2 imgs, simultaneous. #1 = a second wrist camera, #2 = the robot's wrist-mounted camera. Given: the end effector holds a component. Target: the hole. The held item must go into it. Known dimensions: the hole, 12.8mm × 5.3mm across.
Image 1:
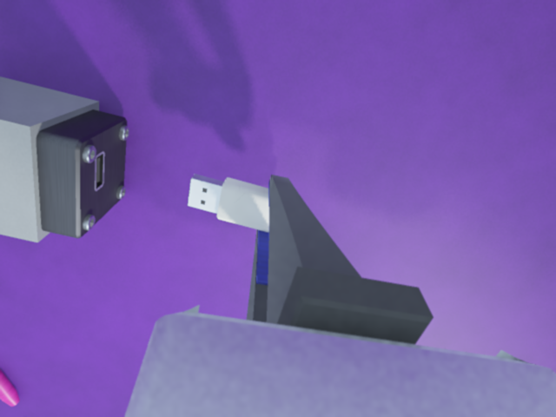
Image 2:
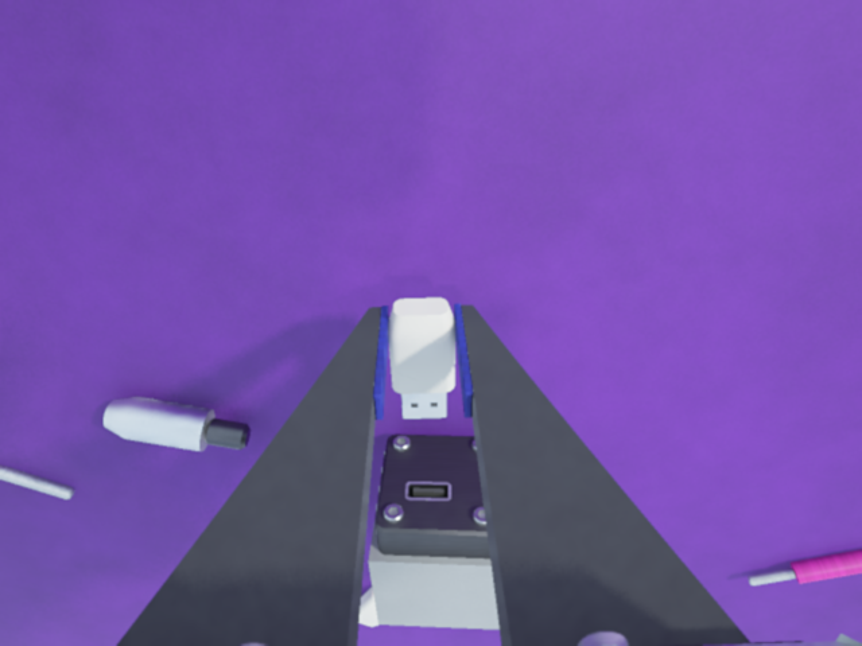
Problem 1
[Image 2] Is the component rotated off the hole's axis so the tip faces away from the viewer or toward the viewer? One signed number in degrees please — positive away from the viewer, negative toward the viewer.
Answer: 3
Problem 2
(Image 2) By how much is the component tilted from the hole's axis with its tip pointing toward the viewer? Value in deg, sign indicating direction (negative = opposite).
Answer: -3
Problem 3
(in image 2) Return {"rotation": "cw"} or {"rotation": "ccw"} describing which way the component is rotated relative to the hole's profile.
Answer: {"rotation": "ccw"}
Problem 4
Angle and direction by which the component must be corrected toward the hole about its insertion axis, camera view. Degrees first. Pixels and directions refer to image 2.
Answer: 4° clockwise
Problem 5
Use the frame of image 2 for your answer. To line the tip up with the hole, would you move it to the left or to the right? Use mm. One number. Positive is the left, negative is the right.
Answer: 0
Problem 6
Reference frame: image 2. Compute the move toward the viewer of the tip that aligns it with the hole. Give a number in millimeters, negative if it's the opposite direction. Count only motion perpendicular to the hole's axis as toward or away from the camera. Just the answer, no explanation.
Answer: 2
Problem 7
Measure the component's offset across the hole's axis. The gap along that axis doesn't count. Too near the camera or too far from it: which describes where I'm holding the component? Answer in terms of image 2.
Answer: Too far from it.
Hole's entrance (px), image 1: (99,171)
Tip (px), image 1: (191,189)
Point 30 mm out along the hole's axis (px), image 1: (180,190)
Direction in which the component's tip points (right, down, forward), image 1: [-0.97, -0.26, -0.01]
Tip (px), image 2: (424,412)
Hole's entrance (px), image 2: (428,491)
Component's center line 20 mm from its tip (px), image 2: (422,361)
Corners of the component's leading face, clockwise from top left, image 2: (403,406), (445,405), (446,417), (403,419)
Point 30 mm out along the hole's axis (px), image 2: (426,426)
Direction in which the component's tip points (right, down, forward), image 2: [0.02, 0.76, 0.65]
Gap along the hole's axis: 34 mm
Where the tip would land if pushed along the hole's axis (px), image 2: (427,486)
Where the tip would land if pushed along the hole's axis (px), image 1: (102,168)
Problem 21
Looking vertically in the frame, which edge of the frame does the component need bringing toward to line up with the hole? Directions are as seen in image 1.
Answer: The bottom edge
